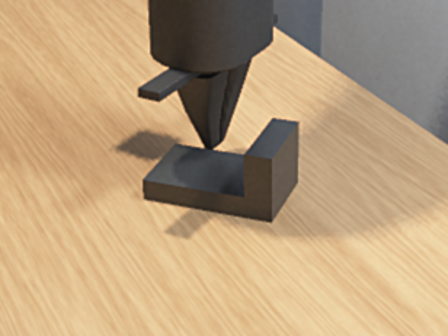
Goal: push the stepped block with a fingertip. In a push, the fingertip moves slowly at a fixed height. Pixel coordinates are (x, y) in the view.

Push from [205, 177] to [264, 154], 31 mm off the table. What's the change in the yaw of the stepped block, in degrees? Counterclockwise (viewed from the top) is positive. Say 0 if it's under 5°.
20

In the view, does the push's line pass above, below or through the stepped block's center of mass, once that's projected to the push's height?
Below it

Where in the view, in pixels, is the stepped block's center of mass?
[235, 174]

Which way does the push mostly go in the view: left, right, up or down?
right
